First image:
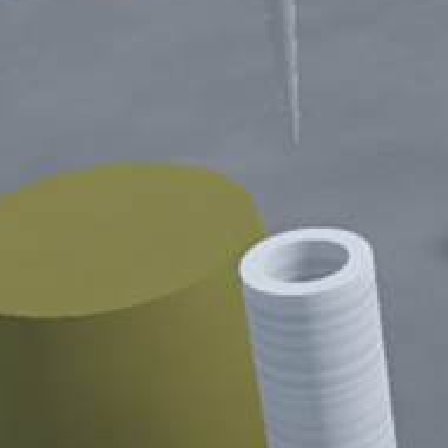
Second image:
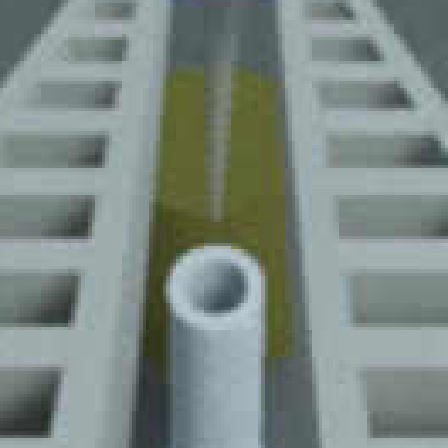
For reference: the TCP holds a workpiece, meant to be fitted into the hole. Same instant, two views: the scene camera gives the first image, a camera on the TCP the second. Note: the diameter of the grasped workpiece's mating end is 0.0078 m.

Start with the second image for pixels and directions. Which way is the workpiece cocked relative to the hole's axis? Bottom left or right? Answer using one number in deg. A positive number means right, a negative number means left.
-1
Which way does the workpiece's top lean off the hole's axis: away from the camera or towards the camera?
towards
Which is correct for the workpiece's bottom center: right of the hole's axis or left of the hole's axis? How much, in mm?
0.4 mm left
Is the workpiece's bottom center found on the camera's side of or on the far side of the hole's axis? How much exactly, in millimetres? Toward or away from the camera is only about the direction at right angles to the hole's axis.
1.8 mm to the camera's side
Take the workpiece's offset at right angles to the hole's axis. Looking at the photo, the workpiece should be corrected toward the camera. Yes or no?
No
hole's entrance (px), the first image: (305, 260)
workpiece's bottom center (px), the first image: (292, 139)
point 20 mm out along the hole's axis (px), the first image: (288, 136)
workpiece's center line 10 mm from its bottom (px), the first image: (286, 73)
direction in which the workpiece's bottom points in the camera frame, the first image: [0.04, 0.87, 0.49]
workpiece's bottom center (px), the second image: (214, 215)
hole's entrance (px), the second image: (216, 285)
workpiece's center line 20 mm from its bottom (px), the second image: (216, 135)
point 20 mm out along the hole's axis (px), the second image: (216, 209)
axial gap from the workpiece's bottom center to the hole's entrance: 20.3 mm
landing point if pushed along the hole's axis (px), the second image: (214, 293)
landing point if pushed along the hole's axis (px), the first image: (311, 265)
